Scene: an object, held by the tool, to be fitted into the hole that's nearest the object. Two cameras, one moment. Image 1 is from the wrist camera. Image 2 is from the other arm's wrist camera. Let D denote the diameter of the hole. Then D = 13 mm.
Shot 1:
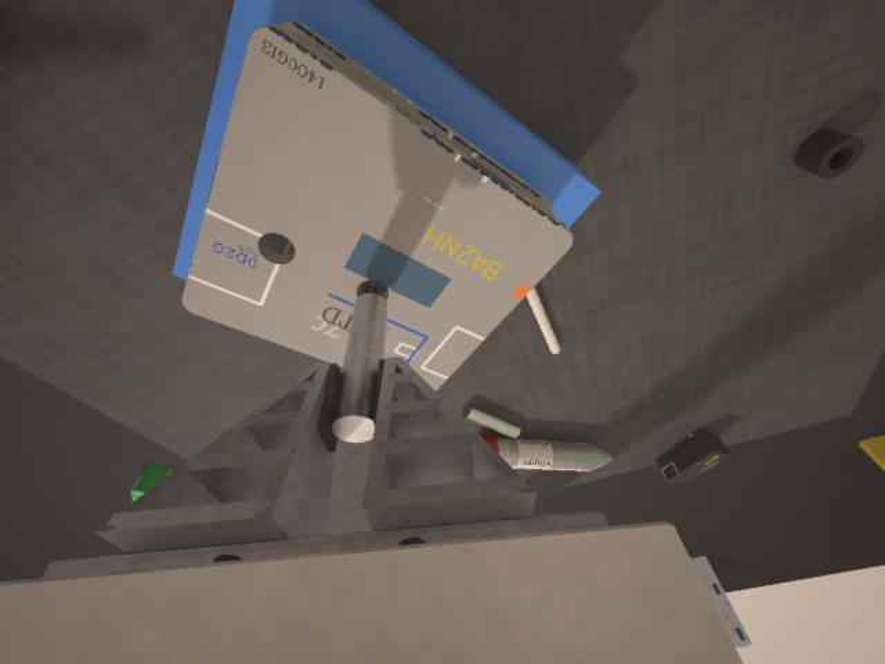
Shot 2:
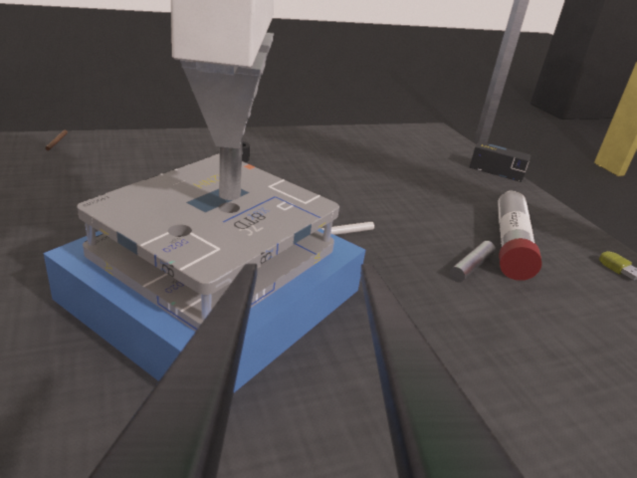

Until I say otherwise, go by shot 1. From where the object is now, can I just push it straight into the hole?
Yes. It's lined up and straight, so push it straight in.
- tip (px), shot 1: (371, 306)
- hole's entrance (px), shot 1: (372, 293)
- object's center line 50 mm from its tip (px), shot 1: (357, 410)
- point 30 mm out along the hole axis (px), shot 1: (366, 343)
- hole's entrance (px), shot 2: (229, 207)
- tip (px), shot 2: (229, 195)
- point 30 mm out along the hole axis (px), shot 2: (230, 162)
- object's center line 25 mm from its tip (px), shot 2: (230, 156)
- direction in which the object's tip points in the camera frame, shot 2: [-0.11, 0.84, 0.52]
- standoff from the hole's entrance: 0.0087 m
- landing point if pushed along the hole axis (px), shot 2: (229, 207)
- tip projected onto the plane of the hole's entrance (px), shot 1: (372, 293)
